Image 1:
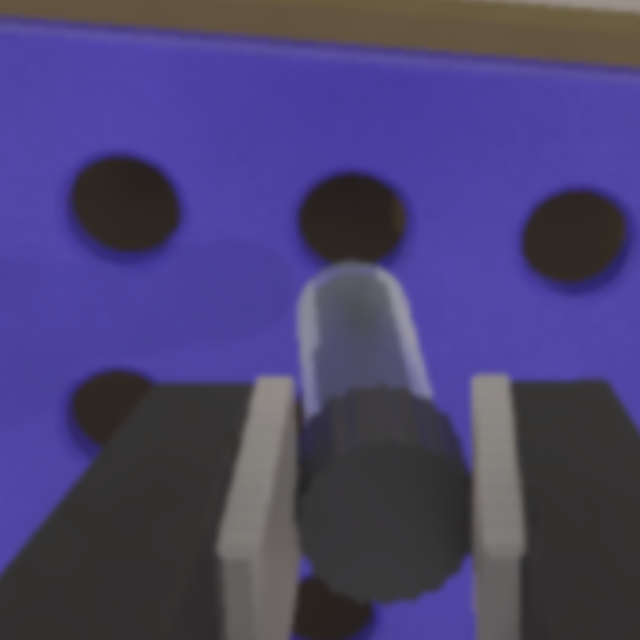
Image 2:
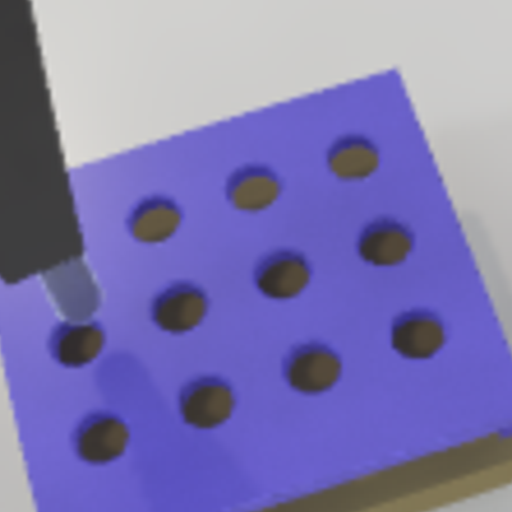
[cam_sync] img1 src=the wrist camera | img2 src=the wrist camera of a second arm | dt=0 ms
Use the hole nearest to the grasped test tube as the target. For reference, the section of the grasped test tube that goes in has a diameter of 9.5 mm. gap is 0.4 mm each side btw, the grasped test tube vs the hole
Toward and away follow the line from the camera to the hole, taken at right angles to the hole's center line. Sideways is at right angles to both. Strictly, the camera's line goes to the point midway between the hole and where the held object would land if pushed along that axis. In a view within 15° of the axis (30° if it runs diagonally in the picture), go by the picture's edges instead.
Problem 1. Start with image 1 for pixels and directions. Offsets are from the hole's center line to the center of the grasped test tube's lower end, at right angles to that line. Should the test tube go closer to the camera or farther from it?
Closer
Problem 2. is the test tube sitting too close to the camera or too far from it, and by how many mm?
too far from the camera, 4 mm
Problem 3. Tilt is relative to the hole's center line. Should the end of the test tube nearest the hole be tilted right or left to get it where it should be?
right
